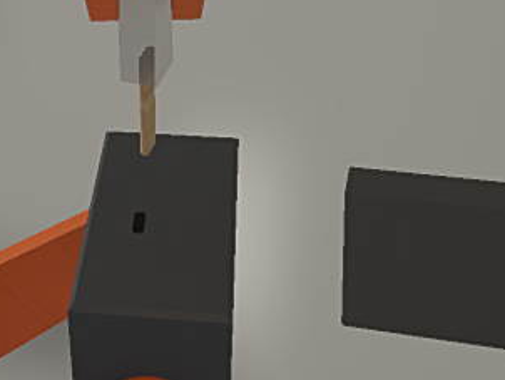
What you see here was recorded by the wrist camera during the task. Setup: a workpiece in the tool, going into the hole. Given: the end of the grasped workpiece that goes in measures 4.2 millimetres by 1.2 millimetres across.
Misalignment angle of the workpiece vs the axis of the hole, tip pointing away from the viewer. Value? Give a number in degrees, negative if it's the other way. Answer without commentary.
0
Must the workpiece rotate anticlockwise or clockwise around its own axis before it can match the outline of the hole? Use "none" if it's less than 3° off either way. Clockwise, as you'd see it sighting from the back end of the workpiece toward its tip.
anticlockwise
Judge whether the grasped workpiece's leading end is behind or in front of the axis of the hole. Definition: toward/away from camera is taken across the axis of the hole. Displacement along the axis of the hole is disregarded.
behind
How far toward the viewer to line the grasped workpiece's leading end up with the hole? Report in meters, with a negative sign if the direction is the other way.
0.0070
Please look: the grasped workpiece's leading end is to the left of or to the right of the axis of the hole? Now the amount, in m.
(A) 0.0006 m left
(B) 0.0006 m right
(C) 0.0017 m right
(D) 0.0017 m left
C
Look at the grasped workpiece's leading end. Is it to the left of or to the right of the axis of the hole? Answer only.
right
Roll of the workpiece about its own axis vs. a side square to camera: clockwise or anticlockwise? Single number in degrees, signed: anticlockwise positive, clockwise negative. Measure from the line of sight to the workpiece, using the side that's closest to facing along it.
-21
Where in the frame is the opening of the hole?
(139, 222)
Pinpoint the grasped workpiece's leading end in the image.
(148, 147)
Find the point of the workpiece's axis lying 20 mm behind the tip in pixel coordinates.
(146, 35)
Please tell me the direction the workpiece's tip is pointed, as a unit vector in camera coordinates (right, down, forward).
[0.03, 0.87, 0.49]
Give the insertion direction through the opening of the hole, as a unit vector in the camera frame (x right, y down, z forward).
[0.03, 0.87, 0.49]
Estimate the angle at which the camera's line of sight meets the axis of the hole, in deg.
47°
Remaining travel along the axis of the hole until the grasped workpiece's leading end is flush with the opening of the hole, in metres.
0.0084 m
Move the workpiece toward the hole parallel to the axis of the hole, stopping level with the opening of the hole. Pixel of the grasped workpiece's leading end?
(149, 190)
